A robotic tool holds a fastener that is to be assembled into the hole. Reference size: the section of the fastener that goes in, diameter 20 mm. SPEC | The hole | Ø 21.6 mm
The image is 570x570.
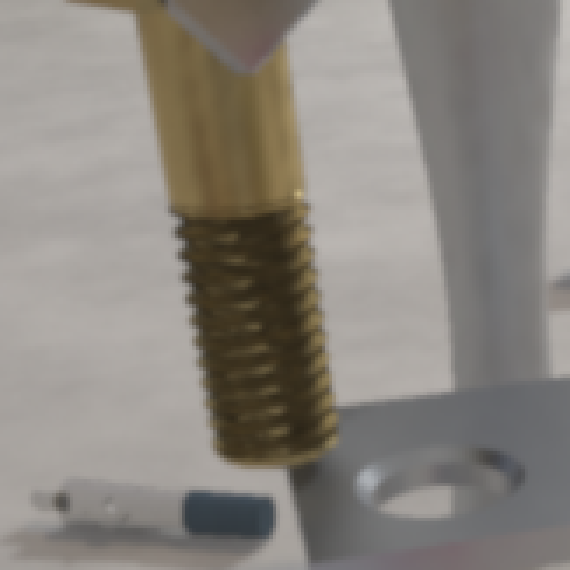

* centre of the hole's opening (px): (440,479)
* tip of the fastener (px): (277,444)
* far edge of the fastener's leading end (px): (276,422)
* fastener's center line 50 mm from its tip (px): (223,105)
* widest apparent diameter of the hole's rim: 144 px
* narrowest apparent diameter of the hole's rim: 59 px
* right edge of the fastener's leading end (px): (336,438)
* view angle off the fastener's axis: 68°
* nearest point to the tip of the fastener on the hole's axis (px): (438,461)
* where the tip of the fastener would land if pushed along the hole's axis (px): (280,462)

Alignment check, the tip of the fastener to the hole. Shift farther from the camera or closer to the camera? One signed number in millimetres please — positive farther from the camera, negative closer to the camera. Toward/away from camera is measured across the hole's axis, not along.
-12.8

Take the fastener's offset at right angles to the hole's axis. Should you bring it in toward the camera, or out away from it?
In toward the camera

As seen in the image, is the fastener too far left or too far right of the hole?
Too far left
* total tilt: 0°
